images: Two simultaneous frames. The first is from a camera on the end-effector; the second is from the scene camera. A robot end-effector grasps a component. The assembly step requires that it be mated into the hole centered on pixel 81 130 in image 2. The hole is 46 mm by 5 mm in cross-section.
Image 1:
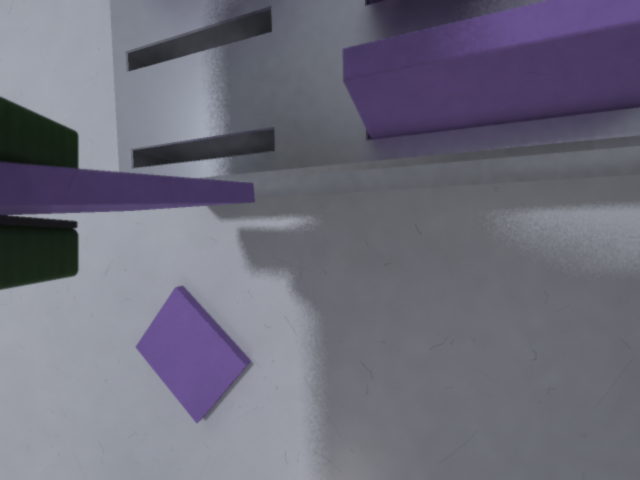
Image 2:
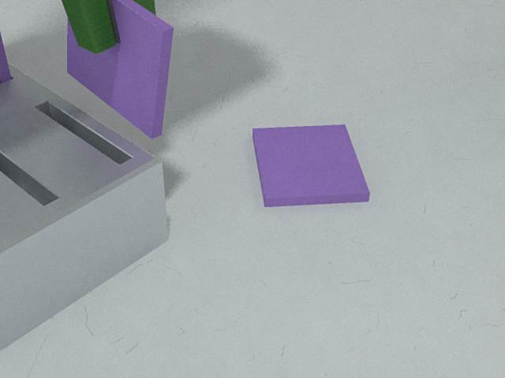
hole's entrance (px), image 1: (195, 150)
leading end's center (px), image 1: (183, 199)
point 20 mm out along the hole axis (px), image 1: (120, 122)
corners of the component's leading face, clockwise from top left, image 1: (128, 196), (254, 182), (255, 202), (130, 211)
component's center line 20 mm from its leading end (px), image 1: (90, 198)
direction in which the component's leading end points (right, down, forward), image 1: [0.44, -0.15, 0.88]
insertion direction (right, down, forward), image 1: [0.33, -0.06, 0.94]
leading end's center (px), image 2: (112, 103)
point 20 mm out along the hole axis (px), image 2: (72, 77)
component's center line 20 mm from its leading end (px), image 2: (115, 51)
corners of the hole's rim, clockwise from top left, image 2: (35, 106), (48, 101), (132, 156), (119, 163)
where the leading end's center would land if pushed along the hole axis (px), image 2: (114, 115)
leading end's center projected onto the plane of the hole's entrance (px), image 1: (197, 200)
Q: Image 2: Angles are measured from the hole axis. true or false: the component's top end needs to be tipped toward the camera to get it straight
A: false
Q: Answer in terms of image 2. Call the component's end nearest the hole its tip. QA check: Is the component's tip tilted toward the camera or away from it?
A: The tip is tilted 4° away from the camera.
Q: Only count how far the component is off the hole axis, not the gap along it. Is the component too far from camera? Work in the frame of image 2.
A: Yes
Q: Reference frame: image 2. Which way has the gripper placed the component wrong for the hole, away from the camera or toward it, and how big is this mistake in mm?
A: Away from the camera, 7.0 mm.
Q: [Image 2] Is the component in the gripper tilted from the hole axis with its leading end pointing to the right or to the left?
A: left
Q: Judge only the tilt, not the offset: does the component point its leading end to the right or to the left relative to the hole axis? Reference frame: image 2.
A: left
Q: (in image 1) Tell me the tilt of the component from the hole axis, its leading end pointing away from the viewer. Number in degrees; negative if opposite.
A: -6
